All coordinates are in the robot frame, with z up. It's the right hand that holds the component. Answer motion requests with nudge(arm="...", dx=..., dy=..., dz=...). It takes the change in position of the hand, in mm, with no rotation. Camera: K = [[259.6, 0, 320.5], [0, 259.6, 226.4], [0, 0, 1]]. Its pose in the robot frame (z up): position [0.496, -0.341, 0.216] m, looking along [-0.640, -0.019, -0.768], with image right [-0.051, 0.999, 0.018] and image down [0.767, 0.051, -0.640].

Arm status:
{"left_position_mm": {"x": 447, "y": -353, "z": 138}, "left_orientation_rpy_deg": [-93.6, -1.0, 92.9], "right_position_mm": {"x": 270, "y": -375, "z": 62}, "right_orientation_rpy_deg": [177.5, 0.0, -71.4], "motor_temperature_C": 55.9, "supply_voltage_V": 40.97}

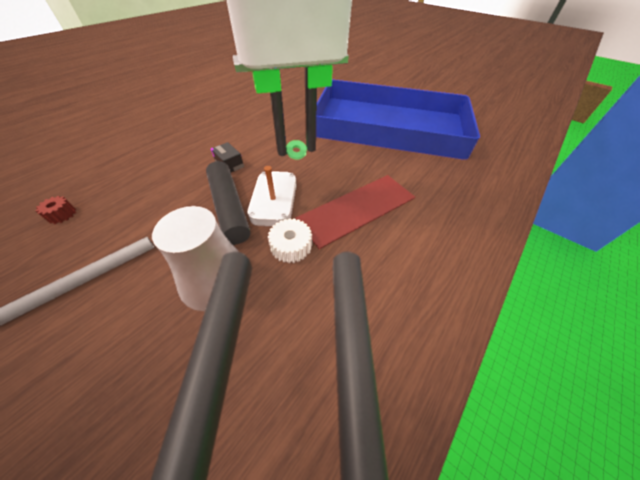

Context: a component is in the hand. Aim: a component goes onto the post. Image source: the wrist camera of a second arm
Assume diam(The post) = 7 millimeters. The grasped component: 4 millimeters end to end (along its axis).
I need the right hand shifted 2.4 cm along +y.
nudge(arm="right", dx=0, dy=24, dz=0)
